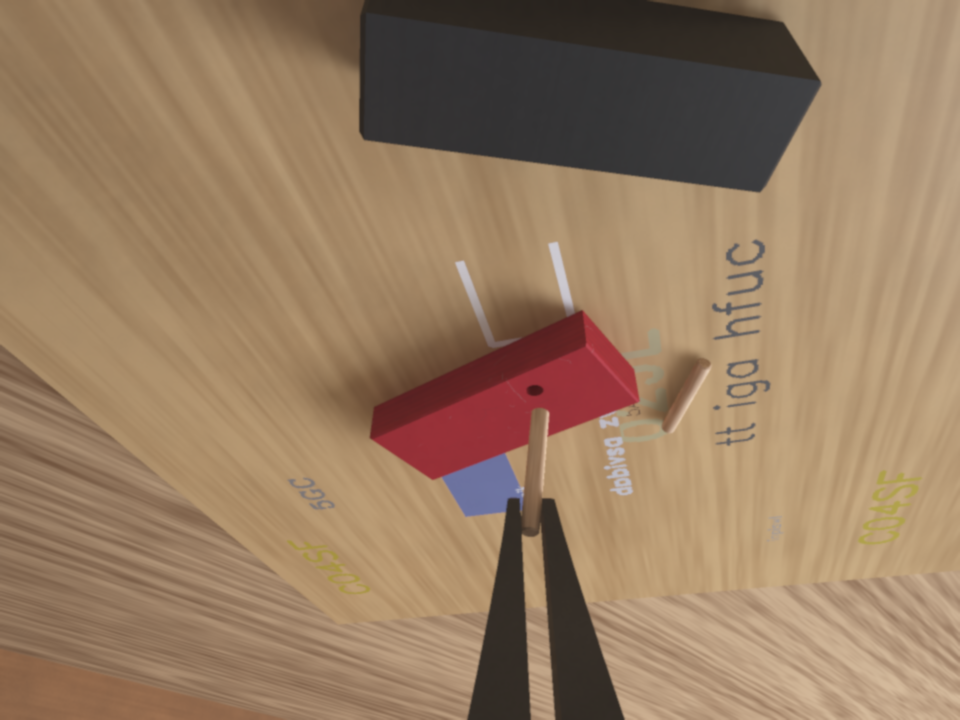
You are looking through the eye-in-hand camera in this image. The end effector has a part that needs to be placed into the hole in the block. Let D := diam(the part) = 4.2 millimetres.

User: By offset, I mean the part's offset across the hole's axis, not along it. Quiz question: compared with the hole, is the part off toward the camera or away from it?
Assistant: Toward it
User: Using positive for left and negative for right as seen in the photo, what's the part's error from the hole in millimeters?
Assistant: -1.1 mm
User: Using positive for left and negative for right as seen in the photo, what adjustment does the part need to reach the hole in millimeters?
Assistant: +1.1 mm
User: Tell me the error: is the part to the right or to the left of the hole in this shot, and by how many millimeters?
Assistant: To the right, 1.1 millimeters
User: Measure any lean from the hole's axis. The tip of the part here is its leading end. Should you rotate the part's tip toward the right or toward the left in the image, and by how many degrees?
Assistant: Toward the left, 7°
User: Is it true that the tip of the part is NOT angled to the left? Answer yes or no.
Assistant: yes
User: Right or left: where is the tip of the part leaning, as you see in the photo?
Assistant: right
